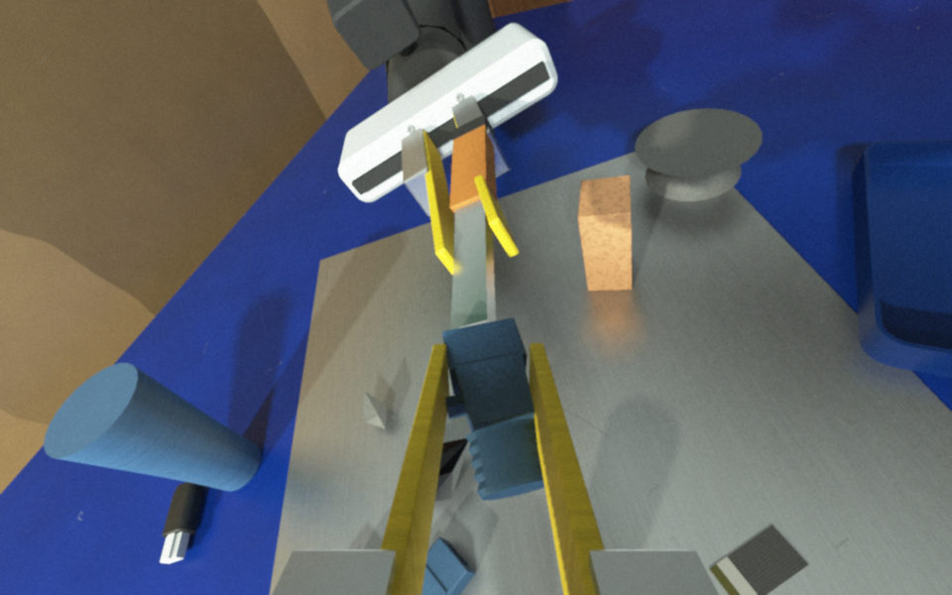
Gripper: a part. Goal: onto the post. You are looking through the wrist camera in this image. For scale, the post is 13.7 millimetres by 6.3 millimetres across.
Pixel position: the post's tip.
(473, 329)
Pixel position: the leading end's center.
(479, 338)
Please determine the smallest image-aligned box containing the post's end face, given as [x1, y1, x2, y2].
[450, 319, 496, 338]
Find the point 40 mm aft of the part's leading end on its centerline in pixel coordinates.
(513, 464)
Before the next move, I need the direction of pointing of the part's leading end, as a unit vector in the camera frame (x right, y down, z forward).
[-0.21, -0.73, 0.65]
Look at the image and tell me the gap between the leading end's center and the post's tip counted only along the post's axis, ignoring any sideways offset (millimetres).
5.8 mm
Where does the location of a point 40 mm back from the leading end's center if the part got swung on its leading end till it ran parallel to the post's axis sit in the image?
(480, 473)
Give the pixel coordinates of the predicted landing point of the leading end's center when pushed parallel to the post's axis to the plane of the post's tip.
(479, 322)
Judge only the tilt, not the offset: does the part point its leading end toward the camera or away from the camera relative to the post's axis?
away
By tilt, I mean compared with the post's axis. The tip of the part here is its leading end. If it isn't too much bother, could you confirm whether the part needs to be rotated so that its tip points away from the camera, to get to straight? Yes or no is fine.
No
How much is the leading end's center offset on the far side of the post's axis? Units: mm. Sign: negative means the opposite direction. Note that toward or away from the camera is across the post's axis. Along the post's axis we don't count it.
-4.1
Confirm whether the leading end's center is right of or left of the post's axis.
right
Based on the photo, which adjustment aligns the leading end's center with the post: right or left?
left
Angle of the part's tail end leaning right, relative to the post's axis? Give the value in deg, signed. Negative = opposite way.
12
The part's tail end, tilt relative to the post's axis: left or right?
right
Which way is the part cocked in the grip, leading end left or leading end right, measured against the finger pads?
left
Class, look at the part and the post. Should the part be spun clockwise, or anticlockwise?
anticlockwise
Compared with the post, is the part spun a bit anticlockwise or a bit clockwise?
clockwise
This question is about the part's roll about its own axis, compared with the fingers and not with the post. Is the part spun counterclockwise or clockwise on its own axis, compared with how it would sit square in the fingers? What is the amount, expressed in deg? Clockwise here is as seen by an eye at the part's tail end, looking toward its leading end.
counterclockwise, 1 degree
